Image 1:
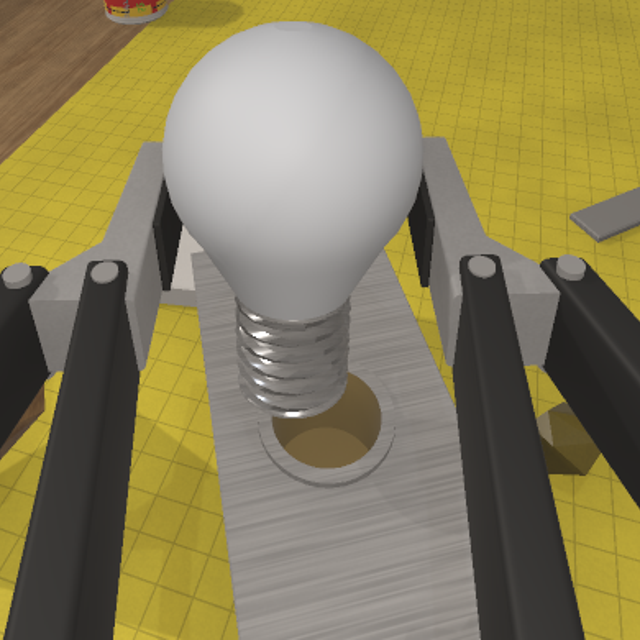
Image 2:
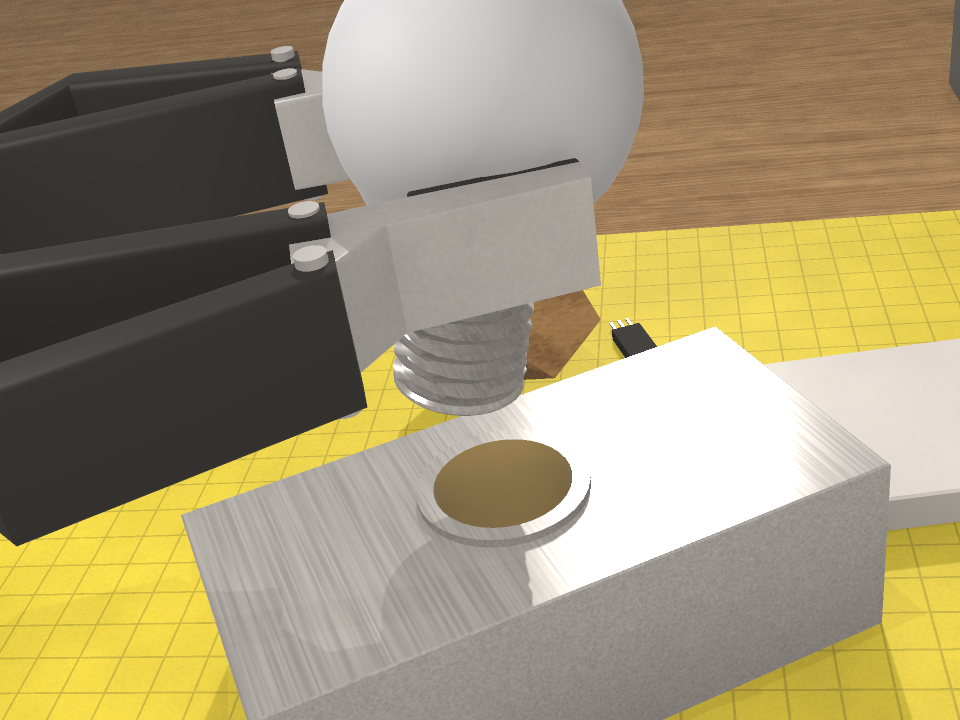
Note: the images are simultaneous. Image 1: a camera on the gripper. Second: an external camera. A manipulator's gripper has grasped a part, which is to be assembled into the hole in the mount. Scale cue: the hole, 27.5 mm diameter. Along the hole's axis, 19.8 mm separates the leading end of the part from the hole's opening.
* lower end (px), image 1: (292, 379)
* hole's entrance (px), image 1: (326, 414)
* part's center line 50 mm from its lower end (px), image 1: (293, 183)
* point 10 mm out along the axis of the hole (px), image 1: (326, 388)
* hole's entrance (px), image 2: (502, 481)
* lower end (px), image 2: (458, 381)
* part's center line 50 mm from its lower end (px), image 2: (478, 134)
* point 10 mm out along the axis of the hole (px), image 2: (496, 440)
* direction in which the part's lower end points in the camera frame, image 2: [-0.08, 0.85, 0.52]
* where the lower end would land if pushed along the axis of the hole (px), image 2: (472, 463)
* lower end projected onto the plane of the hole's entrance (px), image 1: (294, 432)
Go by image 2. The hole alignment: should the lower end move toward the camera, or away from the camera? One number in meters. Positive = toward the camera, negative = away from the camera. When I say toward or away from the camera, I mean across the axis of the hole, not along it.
0.0075
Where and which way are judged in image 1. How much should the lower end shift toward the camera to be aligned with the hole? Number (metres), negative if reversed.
-0.0046
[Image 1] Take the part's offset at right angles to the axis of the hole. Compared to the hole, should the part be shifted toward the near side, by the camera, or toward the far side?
Toward the far side, 4.6 mm.
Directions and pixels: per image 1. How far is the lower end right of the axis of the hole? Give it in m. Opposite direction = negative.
-0.0079
